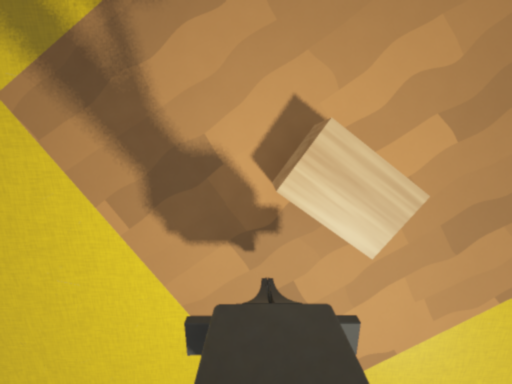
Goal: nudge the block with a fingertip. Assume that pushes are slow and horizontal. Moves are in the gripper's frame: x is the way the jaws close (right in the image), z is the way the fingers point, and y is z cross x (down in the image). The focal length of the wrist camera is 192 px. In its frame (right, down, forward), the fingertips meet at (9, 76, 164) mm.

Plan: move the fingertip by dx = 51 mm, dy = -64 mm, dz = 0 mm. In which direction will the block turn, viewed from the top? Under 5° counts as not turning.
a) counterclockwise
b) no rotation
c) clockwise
b
